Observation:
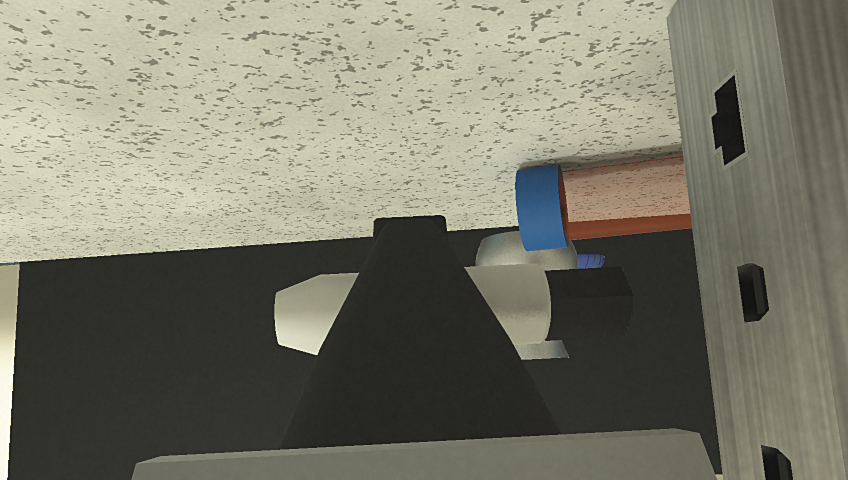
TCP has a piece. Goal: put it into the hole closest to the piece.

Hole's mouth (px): (752, 291)
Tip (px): (623, 298)
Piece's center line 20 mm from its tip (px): (485, 306)
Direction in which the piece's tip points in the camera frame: [1.00, -0.05, 0.09]
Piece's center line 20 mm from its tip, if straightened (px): (484, 304)
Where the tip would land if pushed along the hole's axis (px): (756, 291)

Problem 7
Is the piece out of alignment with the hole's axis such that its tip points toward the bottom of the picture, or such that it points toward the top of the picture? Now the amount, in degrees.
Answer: 1 deg up

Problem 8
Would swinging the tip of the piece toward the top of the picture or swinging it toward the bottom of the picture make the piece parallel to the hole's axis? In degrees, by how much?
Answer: 1 deg down

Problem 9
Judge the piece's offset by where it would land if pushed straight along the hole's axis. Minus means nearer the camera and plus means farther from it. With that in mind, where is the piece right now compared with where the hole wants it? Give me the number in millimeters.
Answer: -1 mm

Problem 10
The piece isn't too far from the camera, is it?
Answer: No, it isn't.

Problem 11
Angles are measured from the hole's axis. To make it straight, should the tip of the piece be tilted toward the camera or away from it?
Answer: The tip should be tilted 4° toward the camera.

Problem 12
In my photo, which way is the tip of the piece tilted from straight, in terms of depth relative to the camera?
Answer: Away from the camera

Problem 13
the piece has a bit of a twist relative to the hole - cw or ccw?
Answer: ccw

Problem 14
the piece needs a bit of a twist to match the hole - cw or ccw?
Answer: cw
